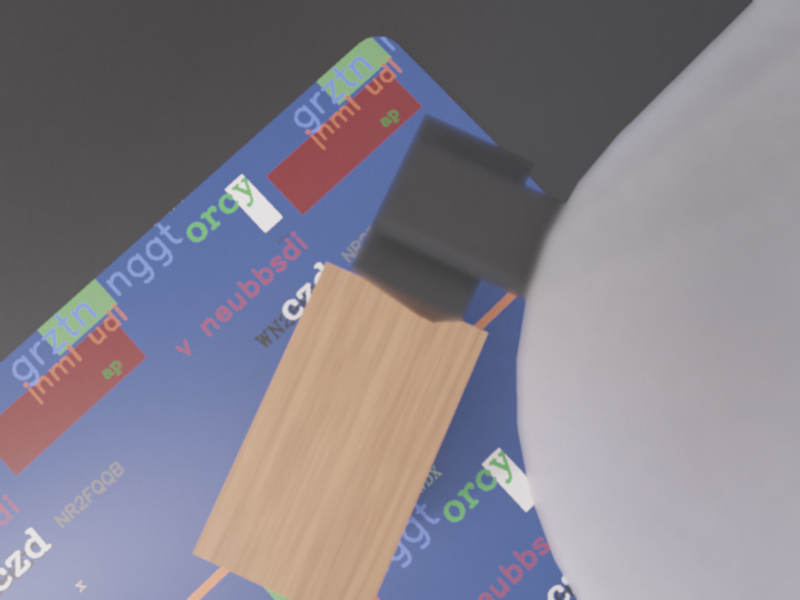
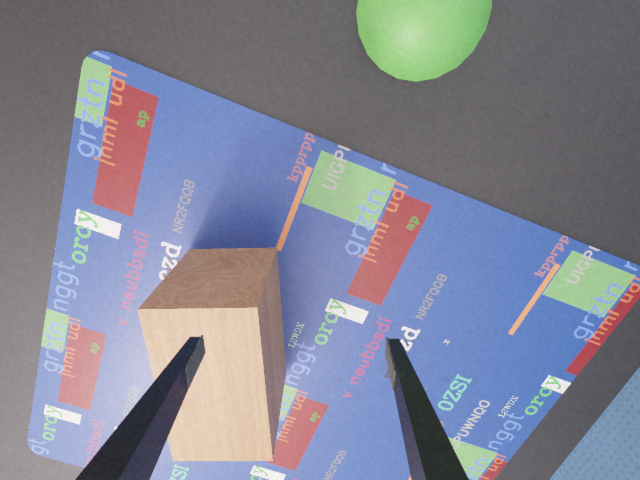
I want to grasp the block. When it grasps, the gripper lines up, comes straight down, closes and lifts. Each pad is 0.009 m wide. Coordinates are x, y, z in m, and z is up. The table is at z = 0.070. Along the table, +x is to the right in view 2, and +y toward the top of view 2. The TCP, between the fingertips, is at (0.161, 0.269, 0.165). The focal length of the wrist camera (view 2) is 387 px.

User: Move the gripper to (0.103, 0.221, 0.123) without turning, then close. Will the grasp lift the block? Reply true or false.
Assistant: false

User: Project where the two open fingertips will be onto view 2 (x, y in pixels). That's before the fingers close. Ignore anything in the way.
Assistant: (133, 369) and (263, 370)
